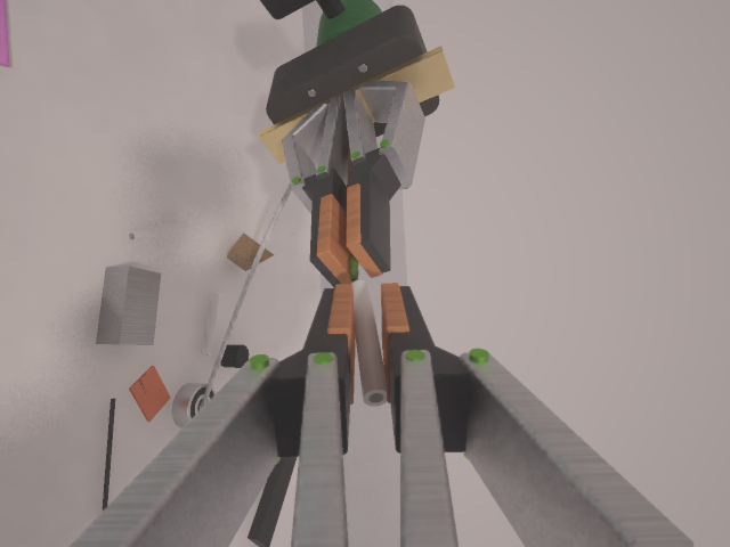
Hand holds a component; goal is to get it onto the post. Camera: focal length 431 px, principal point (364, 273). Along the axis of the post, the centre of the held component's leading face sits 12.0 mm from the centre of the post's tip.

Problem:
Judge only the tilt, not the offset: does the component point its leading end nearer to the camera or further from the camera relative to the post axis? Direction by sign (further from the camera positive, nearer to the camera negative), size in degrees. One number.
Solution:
15
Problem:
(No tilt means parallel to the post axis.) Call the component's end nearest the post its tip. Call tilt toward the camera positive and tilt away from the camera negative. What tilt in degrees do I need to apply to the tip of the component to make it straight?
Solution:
+15°
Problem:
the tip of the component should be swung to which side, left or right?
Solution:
right
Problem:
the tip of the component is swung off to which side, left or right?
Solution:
left
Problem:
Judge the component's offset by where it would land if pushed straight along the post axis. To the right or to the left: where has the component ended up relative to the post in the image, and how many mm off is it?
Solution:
To the right, 2 mm
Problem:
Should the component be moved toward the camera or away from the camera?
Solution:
away from the camera
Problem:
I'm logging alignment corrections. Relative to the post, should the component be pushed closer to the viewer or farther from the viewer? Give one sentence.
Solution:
It should be pushed farther from the viewer.
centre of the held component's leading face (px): (359, 287)
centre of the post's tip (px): (354, 279)
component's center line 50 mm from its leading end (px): (374, 389)
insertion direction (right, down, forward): [-0.01, -0.78, 0.62]
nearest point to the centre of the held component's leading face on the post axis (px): (353, 302)
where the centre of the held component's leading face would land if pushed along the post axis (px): (359, 264)
